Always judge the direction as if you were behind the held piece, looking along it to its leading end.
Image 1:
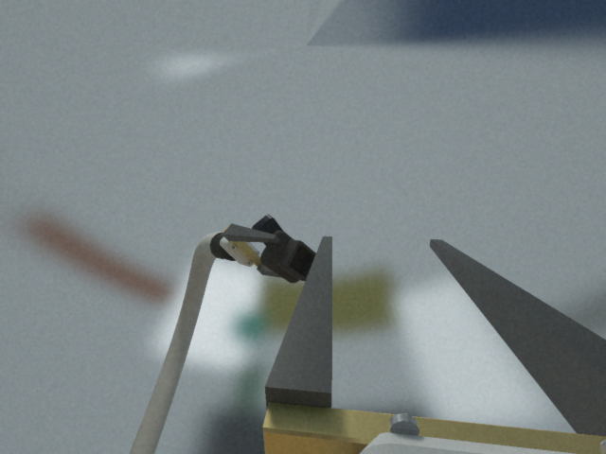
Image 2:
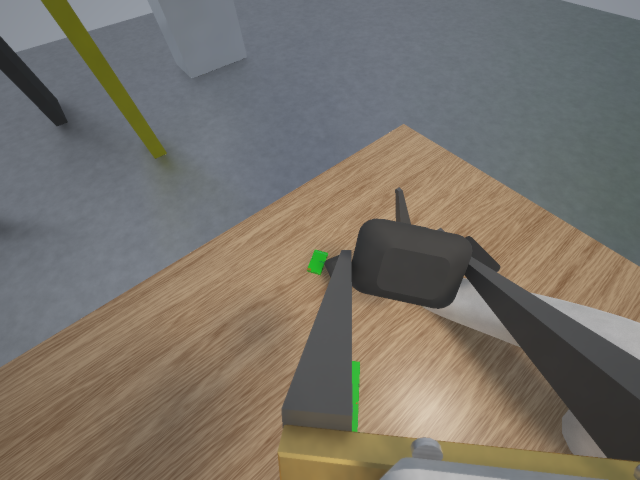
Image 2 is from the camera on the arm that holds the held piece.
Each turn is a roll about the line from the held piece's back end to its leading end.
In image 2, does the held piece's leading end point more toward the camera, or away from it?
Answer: away

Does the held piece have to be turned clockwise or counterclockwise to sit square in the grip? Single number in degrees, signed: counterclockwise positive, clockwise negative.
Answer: +10.6

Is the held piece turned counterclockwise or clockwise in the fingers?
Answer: clockwise
